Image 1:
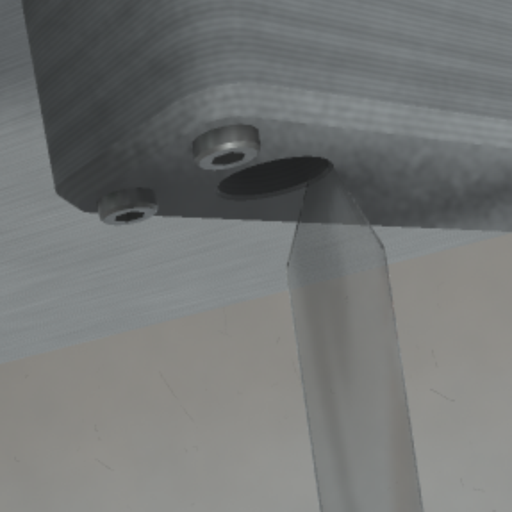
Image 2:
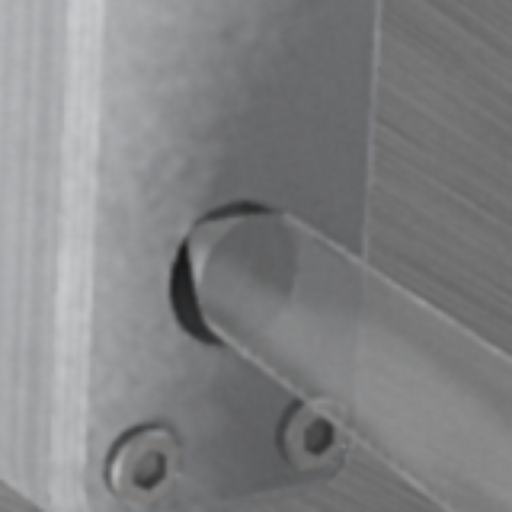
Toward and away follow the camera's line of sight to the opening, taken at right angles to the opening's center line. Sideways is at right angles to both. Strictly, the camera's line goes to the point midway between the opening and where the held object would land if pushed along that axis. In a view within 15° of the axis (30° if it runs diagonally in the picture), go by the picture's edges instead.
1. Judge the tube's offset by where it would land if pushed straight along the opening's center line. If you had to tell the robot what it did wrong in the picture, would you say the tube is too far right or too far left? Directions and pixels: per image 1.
I'd say it's too far right.
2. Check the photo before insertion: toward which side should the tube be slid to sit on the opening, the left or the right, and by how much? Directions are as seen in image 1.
The left, 4.2 mm
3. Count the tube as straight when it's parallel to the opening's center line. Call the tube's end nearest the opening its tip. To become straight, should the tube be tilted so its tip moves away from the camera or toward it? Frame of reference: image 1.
It should be tilted so its tip moves toward the camera.
